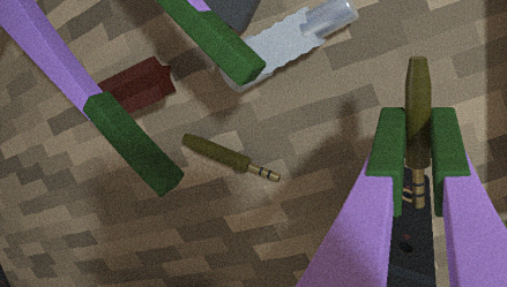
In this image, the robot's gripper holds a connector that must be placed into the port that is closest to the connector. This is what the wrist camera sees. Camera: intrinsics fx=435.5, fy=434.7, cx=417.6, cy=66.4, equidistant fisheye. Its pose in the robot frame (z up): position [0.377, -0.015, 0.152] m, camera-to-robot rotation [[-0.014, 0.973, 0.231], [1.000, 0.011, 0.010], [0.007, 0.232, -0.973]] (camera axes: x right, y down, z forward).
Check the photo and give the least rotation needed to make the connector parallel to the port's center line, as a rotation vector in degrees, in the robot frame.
[0, 0, -24]
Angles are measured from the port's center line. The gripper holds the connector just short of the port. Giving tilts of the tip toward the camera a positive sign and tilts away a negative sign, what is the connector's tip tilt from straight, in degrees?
-7°
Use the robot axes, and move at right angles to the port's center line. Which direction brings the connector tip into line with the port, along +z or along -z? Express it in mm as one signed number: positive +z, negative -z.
9.6
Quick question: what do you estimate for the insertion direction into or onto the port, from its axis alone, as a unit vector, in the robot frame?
[0.92, -0.40, 0.00]
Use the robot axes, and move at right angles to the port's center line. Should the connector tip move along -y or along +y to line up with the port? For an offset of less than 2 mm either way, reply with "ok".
ok
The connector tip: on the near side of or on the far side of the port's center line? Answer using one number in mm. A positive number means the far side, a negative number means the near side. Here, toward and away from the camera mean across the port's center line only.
9.3
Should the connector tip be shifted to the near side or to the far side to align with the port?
Near side
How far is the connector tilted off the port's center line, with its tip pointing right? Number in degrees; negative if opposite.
23
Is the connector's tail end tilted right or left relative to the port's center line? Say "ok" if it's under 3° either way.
Left
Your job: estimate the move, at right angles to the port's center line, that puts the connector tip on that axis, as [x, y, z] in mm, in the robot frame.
[0.0, -0.1, 9.6]
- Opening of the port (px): [405, 247]
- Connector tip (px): [418, 206]
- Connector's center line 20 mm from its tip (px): [418, 143]
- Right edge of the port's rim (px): [412, 250]
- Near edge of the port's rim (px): [403, 251]
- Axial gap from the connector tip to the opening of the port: 8.3 mm
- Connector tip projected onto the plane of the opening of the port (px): [406, 228]
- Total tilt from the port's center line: 24°
